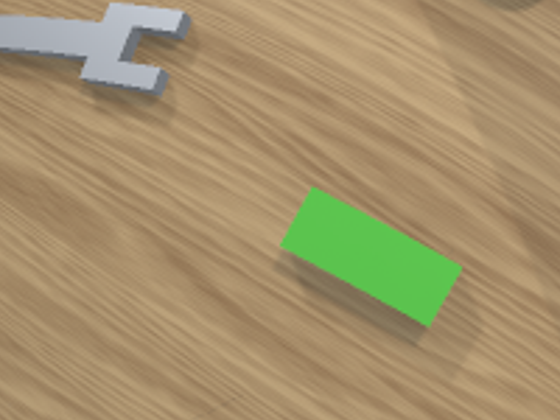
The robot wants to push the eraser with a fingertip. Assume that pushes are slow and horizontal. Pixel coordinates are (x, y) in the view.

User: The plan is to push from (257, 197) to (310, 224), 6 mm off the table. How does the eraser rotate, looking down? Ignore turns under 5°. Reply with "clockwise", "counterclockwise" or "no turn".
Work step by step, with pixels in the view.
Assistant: In the view, it goes mostly right.
The center of mass is at (371, 256).
The push's line passes through the center of mass.
Pushing right, through the center of mass, slides it with almost no turn.
Answer: no turn
